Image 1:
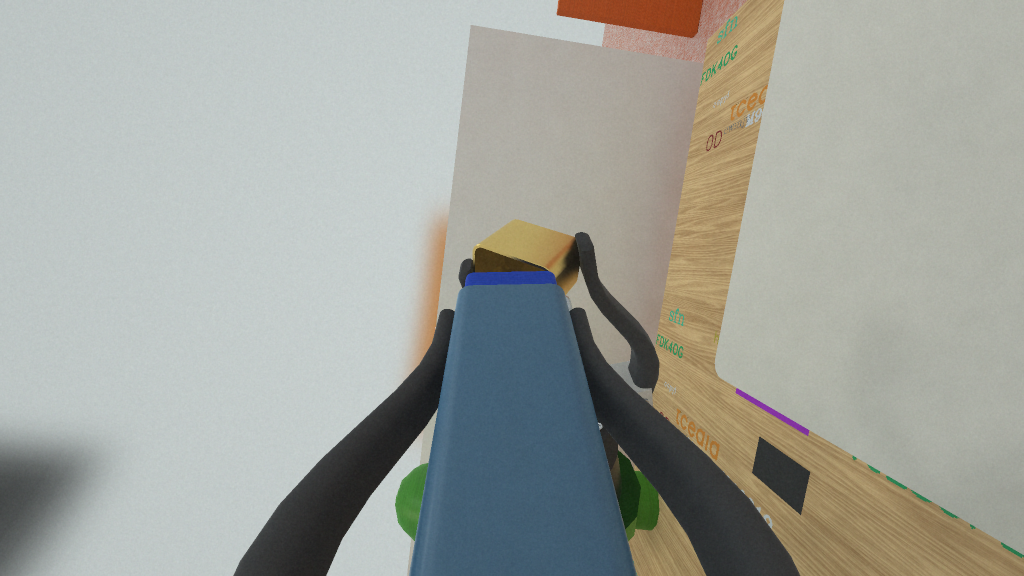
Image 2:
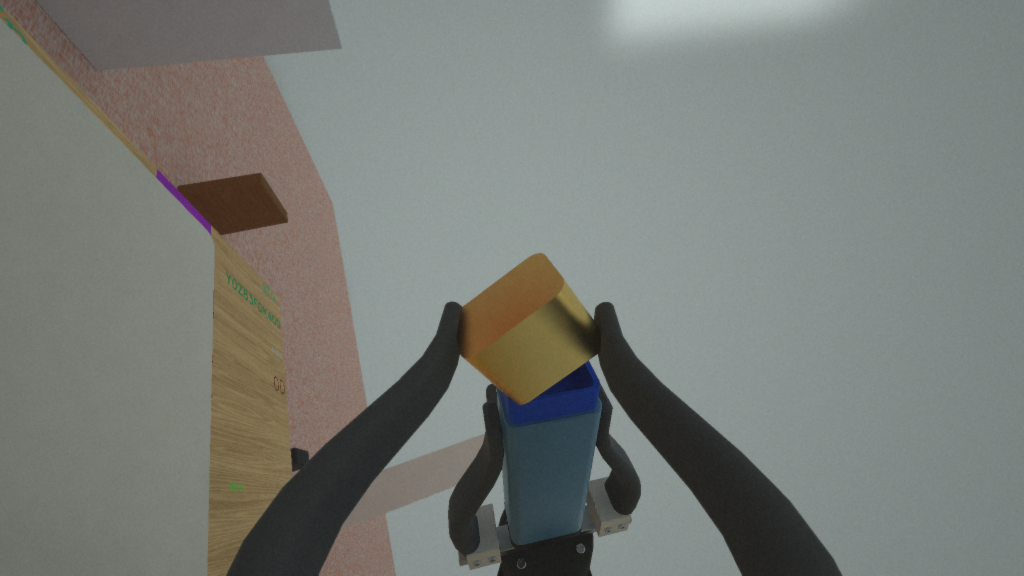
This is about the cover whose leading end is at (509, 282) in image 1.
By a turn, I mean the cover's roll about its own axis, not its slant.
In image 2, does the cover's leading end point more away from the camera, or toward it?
away

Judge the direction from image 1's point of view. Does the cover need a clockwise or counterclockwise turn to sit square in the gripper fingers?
counterclockwise

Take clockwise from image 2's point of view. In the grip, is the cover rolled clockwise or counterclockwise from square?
counterclockwise

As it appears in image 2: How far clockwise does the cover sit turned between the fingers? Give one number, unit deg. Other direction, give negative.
-20

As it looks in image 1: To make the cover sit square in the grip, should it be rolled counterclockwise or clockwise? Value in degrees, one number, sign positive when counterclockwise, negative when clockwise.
20
